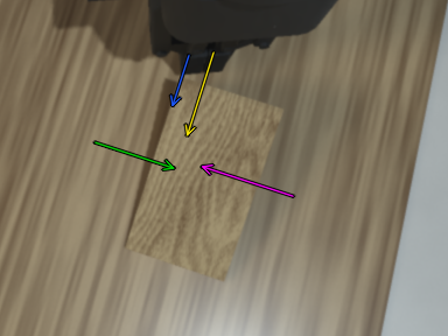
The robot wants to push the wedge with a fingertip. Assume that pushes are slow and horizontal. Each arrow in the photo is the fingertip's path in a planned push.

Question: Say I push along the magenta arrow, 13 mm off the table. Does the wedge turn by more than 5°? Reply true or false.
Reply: true
